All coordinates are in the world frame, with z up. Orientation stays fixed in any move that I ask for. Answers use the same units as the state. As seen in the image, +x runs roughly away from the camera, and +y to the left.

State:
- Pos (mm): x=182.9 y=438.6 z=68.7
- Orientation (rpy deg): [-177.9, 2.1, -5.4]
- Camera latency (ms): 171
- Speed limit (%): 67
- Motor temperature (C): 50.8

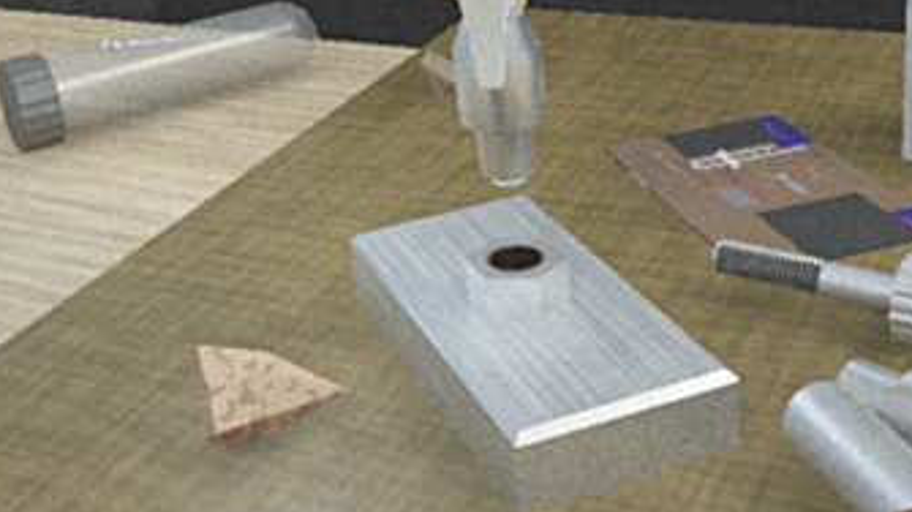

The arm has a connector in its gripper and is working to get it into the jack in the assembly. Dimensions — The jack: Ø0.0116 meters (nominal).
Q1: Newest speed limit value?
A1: 67%
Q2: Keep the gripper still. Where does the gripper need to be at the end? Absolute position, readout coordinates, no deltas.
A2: x=182.9 y=438.6 z=68.7
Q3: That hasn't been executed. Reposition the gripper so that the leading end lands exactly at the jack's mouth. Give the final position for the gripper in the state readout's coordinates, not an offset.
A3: x=182.9 y=438.6 z=49.9
